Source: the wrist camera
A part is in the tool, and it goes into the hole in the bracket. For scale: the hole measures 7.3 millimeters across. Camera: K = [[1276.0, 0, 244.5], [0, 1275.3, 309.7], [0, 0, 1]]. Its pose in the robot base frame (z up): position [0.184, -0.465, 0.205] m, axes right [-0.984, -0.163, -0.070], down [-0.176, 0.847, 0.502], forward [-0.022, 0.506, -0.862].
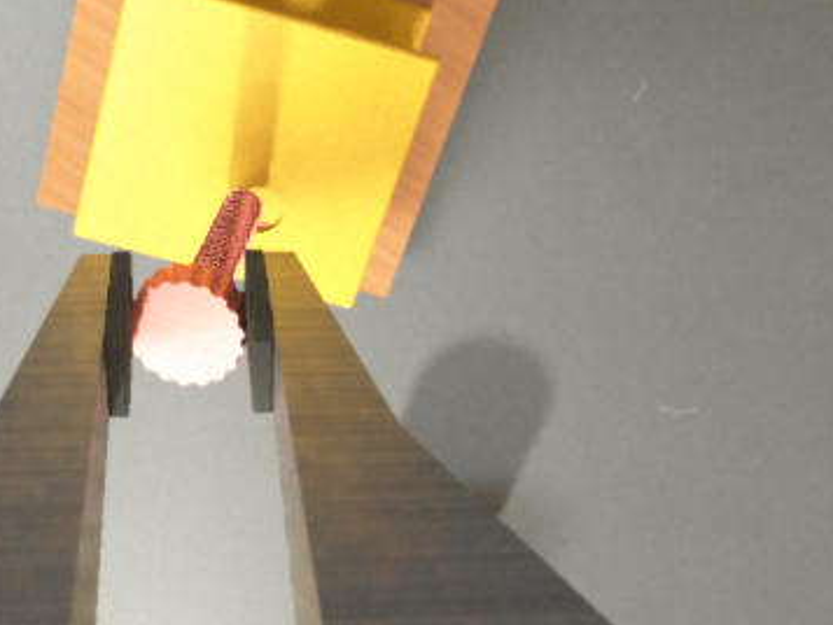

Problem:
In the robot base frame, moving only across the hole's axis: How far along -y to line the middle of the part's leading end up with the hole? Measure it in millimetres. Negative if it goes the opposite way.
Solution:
-1
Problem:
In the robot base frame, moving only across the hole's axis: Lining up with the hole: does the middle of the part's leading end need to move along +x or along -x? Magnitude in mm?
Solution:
2 mm -x
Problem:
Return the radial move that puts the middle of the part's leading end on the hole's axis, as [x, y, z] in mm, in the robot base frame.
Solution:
[-2.4, 1.3, 0.0]
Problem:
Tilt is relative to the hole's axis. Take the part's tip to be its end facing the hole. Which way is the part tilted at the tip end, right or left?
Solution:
Right
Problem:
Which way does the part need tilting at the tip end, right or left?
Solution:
Left
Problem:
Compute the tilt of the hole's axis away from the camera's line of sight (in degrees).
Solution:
26
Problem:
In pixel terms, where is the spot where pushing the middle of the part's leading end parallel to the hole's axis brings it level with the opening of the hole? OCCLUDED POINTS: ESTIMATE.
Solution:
(244, 199)
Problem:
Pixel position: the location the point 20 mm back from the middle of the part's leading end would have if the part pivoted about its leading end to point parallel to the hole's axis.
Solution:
(232, 273)
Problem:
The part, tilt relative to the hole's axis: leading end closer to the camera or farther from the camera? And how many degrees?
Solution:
1 deg closer
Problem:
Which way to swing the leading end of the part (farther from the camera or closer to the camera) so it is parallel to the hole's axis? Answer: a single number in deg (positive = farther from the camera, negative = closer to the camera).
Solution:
1
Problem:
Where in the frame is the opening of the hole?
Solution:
(258, 210)
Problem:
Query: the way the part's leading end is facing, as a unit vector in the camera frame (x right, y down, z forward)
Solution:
[0.19, -0.50, 0.85]
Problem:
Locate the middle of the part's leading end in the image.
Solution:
(243, 206)
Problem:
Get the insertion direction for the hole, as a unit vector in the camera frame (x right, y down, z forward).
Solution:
[0.07, -0.50, 0.86]
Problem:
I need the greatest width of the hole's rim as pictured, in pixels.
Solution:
50
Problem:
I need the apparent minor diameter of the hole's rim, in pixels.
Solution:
45
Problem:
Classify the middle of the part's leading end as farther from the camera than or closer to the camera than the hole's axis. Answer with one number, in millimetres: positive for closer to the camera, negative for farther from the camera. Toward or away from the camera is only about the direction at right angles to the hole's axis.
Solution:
1
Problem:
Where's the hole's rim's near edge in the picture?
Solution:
(262, 187)
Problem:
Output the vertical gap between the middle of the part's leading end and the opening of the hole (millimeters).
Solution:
2
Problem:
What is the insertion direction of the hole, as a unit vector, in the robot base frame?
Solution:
[0.00, 0.00, -1.00]
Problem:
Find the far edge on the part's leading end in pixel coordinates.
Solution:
(240, 224)
